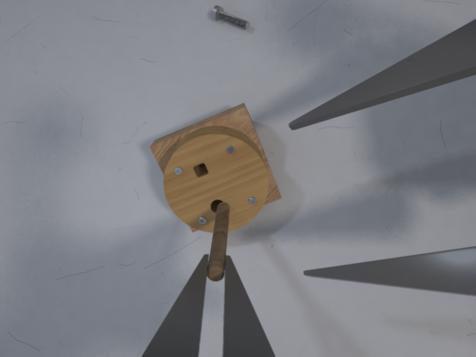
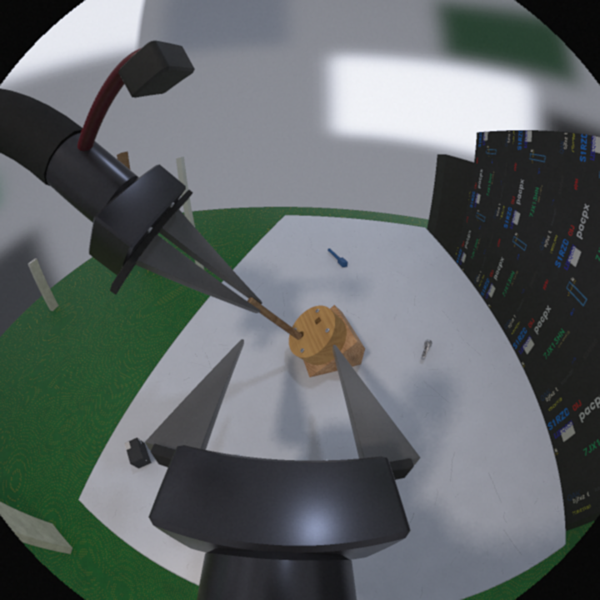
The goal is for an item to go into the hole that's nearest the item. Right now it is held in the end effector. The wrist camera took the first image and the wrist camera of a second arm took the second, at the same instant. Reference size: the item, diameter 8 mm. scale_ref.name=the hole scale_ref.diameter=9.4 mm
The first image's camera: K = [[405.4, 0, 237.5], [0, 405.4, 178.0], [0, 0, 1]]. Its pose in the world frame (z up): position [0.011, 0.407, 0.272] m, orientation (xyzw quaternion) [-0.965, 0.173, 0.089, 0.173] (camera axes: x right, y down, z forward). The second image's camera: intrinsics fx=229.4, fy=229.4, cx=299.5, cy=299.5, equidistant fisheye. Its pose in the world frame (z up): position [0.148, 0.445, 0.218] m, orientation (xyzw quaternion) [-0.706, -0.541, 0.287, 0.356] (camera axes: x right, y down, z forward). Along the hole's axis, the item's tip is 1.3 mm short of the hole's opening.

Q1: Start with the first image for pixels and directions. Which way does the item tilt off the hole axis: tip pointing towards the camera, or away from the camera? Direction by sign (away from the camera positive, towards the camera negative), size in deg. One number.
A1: 0
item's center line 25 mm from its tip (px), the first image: (221, 224)
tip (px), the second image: (299, 337)
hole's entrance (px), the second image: (300, 334)
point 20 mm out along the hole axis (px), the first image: (216, 219)
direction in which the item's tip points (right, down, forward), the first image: [0.01, -0.33, 0.94]
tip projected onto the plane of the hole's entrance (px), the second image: (300, 337)
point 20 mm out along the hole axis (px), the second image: (289, 327)
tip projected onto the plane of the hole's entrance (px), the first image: (223, 206)

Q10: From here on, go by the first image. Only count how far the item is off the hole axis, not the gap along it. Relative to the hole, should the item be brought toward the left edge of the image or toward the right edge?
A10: It should be brought toward the left edge.

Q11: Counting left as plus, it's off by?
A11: -3.7 mm
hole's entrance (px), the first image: (217, 206)

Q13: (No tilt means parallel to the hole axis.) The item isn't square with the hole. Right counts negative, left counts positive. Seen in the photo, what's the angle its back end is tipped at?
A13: 2°

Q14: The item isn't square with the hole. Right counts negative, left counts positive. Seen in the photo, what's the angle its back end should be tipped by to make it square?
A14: -2°
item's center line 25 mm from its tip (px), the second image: (285, 326)
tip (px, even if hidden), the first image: (223, 207)

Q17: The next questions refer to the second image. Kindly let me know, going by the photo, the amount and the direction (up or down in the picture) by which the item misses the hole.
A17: Down, 2.7 mm

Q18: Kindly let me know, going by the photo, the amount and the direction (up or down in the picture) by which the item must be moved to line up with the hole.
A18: Up, 2.7 mm
